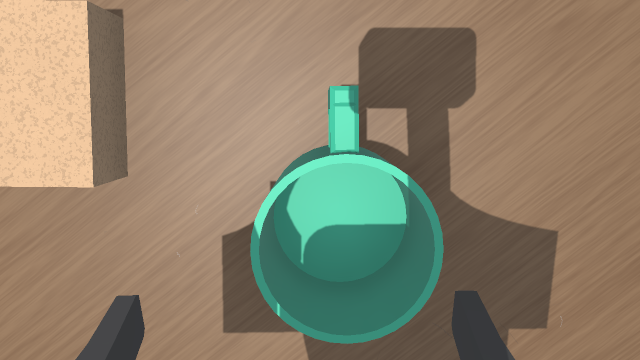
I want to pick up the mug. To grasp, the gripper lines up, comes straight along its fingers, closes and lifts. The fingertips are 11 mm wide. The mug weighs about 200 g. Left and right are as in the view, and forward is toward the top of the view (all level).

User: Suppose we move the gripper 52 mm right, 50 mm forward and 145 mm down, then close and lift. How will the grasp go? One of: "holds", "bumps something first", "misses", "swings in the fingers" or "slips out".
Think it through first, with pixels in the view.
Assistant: Open fingertips: (352, 95) and (499, 93)
Their height above the table: 50 mm
Way in: a finger hits the mug at (354, 122).
Answer: bumps something first
